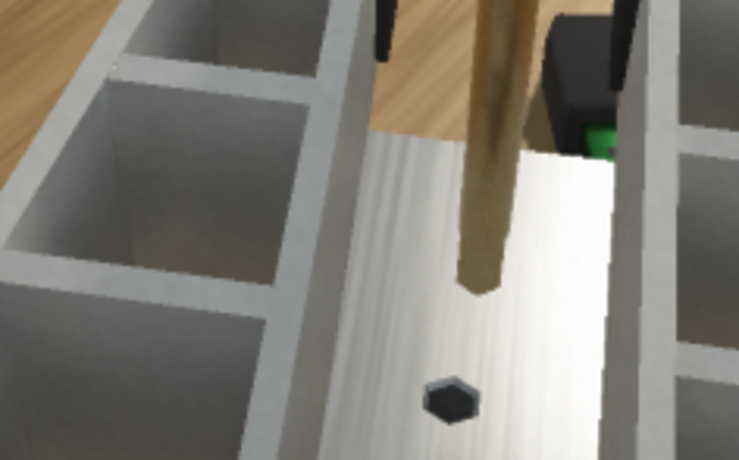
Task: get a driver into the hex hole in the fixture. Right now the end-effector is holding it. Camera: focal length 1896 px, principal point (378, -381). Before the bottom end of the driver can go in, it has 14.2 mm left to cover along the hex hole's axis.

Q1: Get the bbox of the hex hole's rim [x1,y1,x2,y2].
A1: [427, 381, 475, 419]

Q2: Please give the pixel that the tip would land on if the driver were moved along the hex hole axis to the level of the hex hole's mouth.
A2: (467, 379)

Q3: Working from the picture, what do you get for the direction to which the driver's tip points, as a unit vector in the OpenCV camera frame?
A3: [-0.02, 0.73, 0.69]

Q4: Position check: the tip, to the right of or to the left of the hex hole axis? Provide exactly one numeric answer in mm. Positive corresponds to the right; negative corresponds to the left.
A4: +1.4

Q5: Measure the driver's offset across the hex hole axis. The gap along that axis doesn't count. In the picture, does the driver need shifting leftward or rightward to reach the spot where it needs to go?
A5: It needs shifting leftward.

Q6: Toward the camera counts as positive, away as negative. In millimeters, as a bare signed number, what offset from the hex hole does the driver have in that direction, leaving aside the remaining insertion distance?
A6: -3.1

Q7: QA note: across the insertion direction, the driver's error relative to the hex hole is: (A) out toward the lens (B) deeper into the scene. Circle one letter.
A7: B

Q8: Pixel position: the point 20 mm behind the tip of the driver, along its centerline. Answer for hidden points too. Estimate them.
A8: (489, 172)

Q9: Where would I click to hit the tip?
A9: (478, 274)

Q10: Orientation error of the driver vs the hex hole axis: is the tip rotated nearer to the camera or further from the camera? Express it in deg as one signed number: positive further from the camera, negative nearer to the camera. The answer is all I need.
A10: +20

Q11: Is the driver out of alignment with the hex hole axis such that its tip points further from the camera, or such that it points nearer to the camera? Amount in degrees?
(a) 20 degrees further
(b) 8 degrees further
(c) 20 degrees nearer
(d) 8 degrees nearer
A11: a

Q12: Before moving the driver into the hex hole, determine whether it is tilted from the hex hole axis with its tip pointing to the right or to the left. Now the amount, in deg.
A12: 0 degrees
